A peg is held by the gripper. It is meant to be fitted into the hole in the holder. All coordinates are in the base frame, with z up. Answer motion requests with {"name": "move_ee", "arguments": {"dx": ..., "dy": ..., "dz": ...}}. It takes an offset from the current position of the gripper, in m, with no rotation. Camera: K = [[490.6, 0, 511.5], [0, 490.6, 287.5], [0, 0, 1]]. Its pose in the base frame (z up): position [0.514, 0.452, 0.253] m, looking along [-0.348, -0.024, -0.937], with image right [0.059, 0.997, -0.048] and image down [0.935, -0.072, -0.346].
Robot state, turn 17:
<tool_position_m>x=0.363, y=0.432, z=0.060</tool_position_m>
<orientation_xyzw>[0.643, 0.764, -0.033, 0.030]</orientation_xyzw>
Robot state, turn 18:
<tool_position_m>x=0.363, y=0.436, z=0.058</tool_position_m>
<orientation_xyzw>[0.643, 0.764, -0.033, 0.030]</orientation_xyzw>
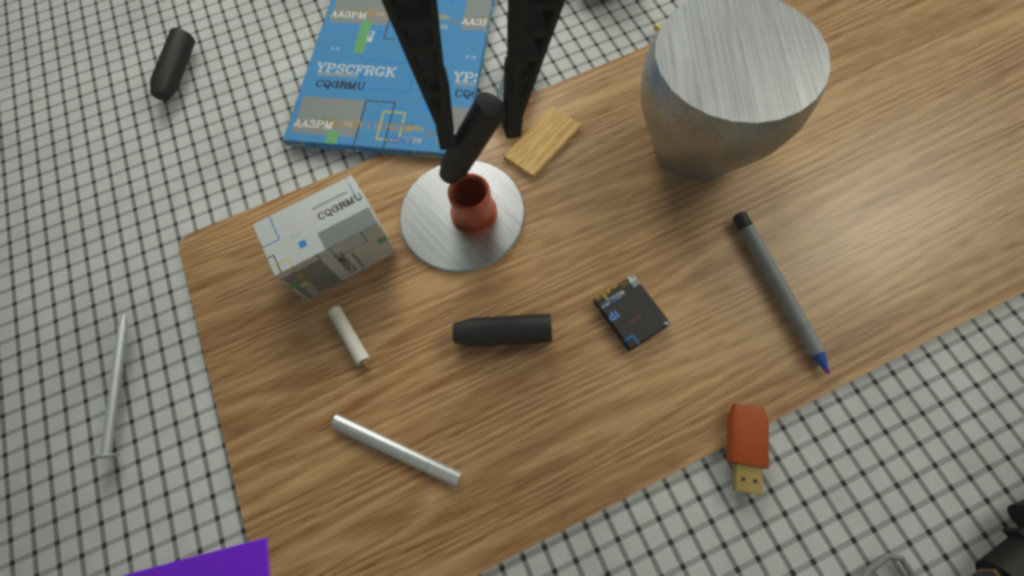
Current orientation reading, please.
[0.643, 0.764, -0.033, 0.030]
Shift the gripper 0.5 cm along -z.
{"name": "move_ee", "arguments": {"dx": 0.000, "dy": 0.000, "dz": -0.005}}
